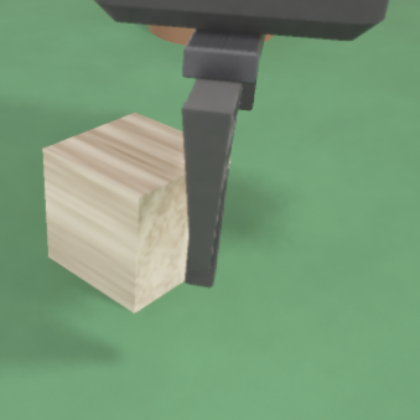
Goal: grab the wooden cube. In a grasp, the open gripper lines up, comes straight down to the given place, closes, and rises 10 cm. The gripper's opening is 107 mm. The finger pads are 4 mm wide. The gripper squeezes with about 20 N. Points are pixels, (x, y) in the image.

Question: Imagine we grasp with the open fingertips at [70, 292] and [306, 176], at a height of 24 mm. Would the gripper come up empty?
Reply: Yes
